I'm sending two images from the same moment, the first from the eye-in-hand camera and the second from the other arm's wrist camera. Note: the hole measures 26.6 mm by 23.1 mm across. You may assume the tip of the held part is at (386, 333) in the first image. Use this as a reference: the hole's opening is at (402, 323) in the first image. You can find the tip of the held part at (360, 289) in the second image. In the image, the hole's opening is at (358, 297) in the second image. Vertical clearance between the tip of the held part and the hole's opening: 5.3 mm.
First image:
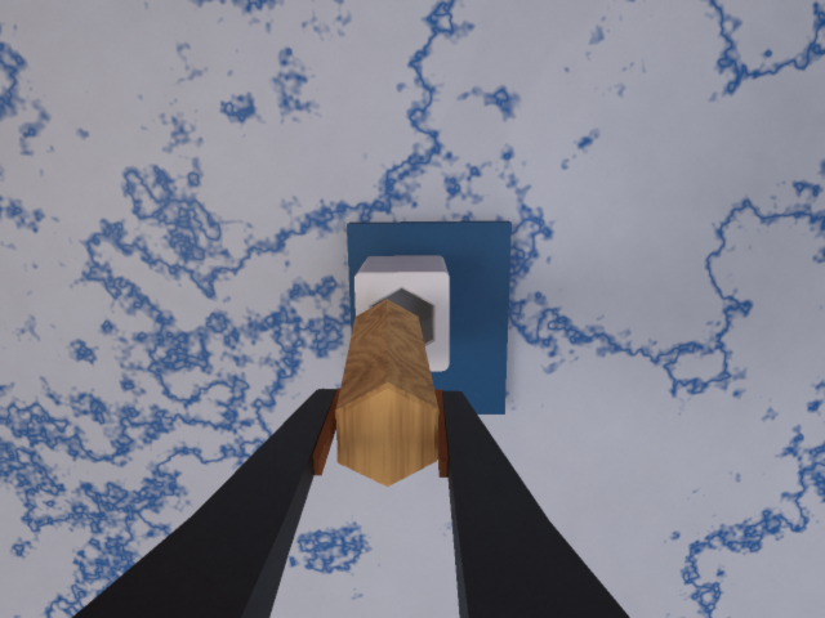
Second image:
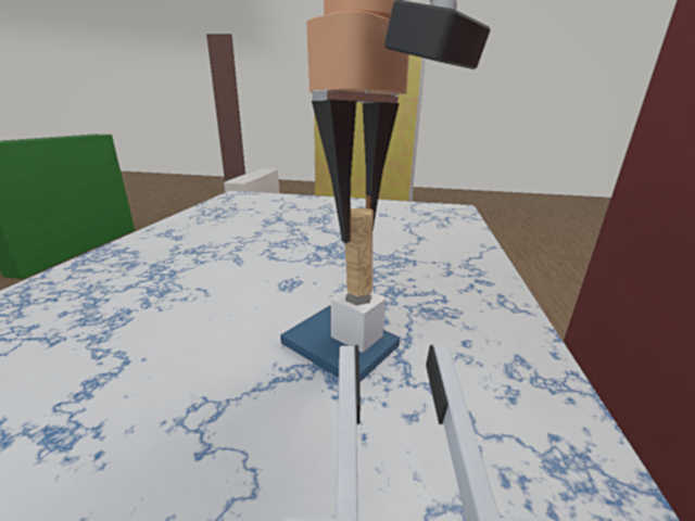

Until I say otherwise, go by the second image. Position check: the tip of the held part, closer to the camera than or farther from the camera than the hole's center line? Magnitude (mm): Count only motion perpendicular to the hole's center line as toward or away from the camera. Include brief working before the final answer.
The second image: tip at (360, 289), hole at (358, 297)
The first image: tip at (386, 333), hole at (402, 323)
Let g be the gap along the axis, d the offset away from the second image's camera, and s the offset to the right in the second image
s ≈ 1.4 mm
In the second image it looks 7.5 mm out along the axis: 0.87 g + 0.5 d = 7.5
In the first image it looks -5.2 mm across the axis (right is positive): -0.73 d - 0.69 s = -5.2
Solving: g = 5.3 mm, d = 5.8 mm
So: Farther, 5.8 mm

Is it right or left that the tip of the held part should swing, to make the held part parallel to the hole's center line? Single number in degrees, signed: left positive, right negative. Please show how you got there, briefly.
Tip at (360, 289)
50 mm back along its center line: (359, 240)
If it were straight, that would be at (362, 239)
The difference has a component of 3.2 px left
At about 1.15 px/mm, that's 3.2 / 1.15 = 2.8 mm
Its tail end leans asin(2.8 / 50) = 3° that way, so its tip points right
So: 3

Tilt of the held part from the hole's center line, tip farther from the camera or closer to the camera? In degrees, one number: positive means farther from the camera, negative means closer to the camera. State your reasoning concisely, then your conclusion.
If it were straight, the held part would be seen about 61° from end-on
It's seen about 59° from end-on
Its tail end leans 61 - 59 = 2° closer to the camera, so its tip points farther from the camera
So: 2

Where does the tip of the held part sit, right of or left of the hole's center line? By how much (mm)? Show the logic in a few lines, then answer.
Tip at (360, 289), hole at (358, 297)
Gap along the axis ≈ 5.3 mm
Pushed straight in, it lands at (360, 294)
Its miss has a component of 1.5 px right
Scale that way ≈ 1.07 px/mm
Offset = 1.5 / 1.07 = 1.4 mm
So: Right, 1.4 mm
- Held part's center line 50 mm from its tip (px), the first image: (387, 389)
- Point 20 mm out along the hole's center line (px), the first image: (400, 339)
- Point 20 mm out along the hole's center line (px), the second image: (359, 278)
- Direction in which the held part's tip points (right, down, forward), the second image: [0.04, 0.90, 0.43]
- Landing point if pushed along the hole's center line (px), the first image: (387, 329)
